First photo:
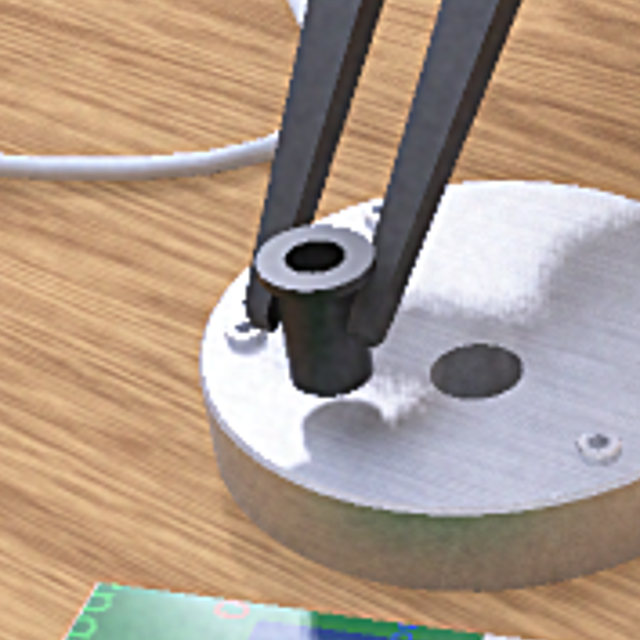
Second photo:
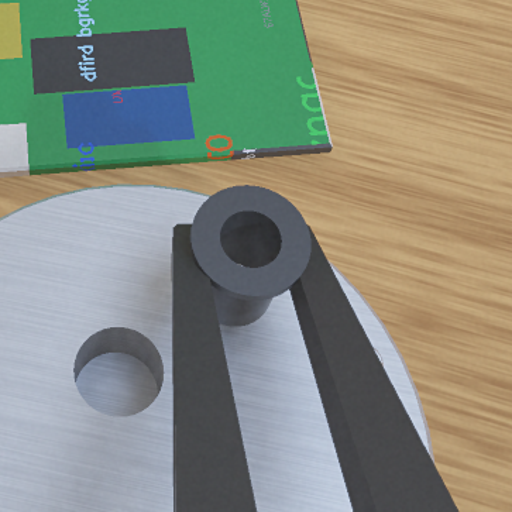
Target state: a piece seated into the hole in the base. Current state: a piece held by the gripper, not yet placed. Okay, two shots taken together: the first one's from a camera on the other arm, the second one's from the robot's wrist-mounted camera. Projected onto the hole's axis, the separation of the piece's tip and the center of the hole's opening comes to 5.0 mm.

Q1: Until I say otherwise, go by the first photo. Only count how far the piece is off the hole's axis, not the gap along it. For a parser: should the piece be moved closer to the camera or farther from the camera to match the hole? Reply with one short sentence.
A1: It should be moved farther from the camera.
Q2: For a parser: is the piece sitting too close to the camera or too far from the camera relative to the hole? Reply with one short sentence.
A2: It is too close to the camera.
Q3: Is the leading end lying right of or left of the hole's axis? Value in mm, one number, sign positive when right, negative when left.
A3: -22.2
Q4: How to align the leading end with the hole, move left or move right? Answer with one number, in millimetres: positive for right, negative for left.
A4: 22.2
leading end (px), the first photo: [332, 372]
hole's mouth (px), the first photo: [476, 371]
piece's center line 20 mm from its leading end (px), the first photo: [315, 262]
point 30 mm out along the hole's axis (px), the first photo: [462, 206]
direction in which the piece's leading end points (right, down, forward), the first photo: [0.03, 0.76, 0.65]
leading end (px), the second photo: [232, 288]
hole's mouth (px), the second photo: [118, 370]
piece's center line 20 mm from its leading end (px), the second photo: [249, 241]
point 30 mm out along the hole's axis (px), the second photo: [125, 310]
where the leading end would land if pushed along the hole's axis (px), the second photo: [228, 298]
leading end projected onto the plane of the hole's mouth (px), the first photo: [335, 398]
